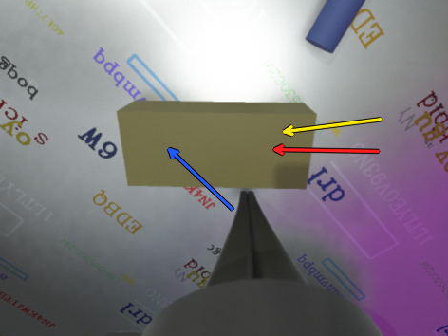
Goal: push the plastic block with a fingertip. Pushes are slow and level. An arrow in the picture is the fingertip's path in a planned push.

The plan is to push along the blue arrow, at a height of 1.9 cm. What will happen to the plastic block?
It slides, and turns clockwise by about 30° (seen from above).
